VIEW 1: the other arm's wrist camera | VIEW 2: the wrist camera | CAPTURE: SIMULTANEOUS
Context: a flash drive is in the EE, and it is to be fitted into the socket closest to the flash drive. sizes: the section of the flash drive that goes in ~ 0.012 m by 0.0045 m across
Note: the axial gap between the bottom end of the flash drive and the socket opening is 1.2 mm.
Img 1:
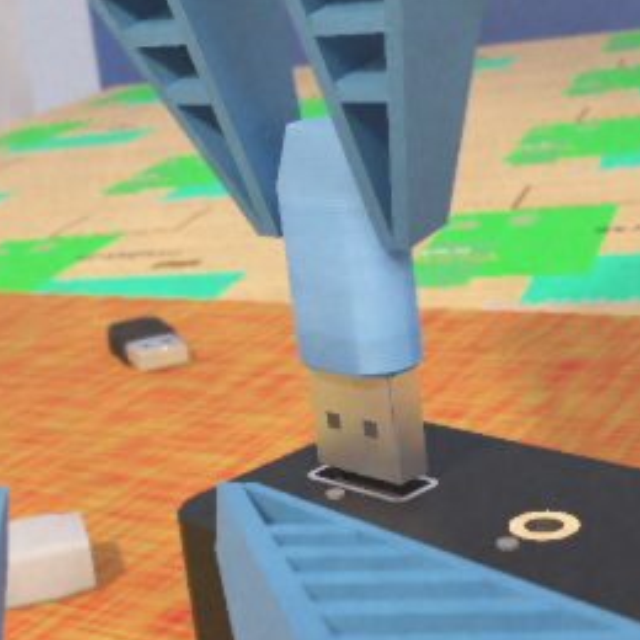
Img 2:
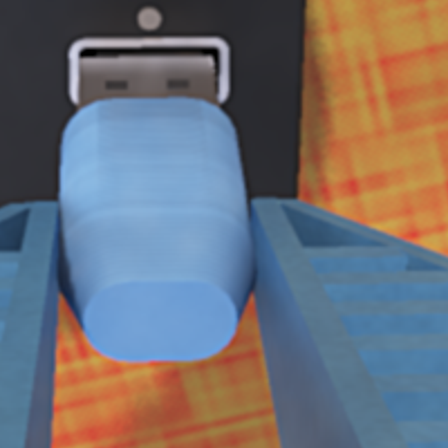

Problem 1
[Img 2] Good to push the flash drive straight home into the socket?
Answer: Yes. It's lined up and straight, so slide it straight in.

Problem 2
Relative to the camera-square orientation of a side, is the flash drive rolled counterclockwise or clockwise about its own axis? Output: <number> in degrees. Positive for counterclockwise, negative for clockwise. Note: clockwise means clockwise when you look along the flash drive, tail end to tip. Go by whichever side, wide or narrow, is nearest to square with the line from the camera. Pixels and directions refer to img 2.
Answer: -3
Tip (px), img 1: (372, 468)
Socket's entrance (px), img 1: (371, 478)
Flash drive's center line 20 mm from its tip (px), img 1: (351, 288)
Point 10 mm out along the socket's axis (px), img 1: (360, 390)
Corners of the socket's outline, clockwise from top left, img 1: (311, 475), (345, 459), (433, 482), (399, 499)
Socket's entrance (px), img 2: (149, 72)
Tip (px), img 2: (145, 78)
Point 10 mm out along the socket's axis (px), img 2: (152, 124)
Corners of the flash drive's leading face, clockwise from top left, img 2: (78, 56), (212, 55), (212, 100), (79, 102)
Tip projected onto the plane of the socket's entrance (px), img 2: (145, 72)
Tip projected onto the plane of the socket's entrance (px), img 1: (373, 479)
